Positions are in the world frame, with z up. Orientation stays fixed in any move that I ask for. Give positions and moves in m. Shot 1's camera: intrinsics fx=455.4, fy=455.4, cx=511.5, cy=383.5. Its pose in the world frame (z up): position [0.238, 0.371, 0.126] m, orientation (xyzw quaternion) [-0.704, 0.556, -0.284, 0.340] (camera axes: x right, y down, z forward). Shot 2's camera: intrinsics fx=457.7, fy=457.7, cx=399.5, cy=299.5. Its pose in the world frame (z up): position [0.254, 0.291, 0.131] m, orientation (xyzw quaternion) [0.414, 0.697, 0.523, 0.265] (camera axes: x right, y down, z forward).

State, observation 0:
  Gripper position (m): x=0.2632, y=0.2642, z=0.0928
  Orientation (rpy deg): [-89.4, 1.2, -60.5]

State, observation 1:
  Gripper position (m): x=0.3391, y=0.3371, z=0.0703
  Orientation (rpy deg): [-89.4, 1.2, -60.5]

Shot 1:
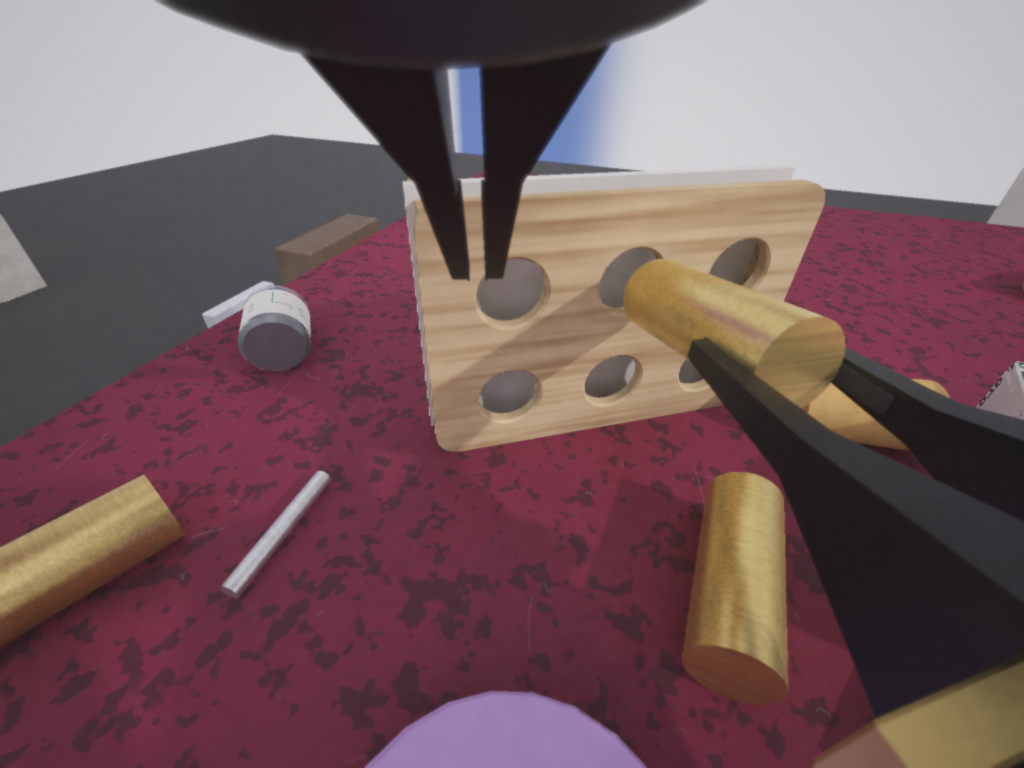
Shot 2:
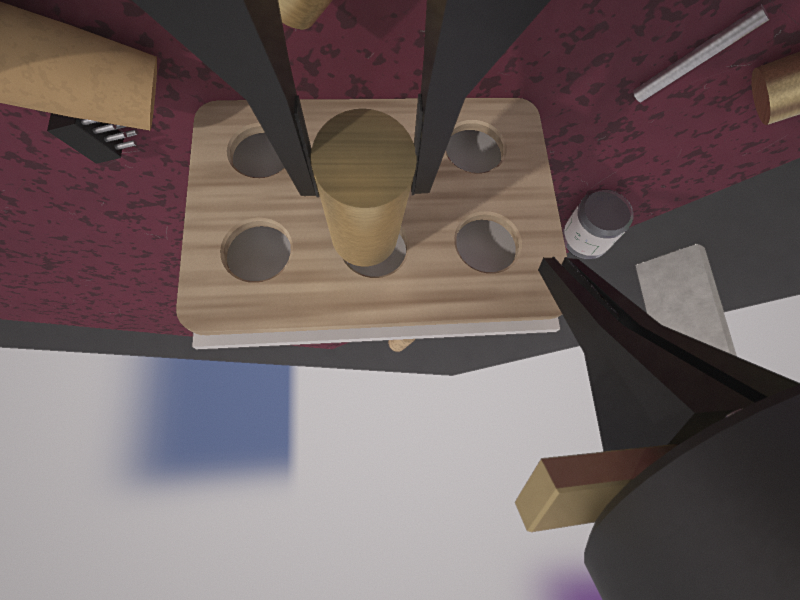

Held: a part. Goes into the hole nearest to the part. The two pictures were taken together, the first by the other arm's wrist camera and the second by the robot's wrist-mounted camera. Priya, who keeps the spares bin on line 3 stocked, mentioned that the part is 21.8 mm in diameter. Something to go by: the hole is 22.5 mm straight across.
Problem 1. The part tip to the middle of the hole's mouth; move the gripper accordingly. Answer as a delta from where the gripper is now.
x=0.0062, y=0.0070, z=0.0001
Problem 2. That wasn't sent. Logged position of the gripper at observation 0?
x=0.2632, y=0.2642, z=0.0928
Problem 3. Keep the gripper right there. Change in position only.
x=0.0000, y=0.0000, z=0.0000
